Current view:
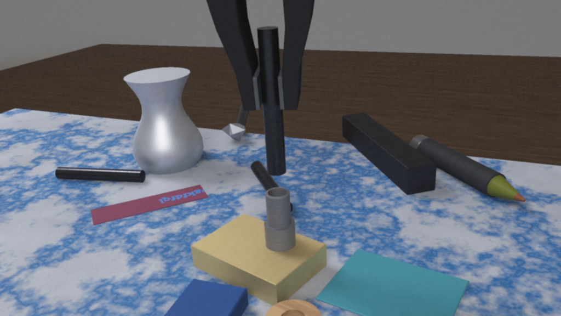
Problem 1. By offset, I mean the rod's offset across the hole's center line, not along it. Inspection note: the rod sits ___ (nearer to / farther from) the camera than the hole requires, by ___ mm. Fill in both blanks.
Farther from, 4.1 mm

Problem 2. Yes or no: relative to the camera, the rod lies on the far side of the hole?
Yes

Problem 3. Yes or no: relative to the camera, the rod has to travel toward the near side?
Yes
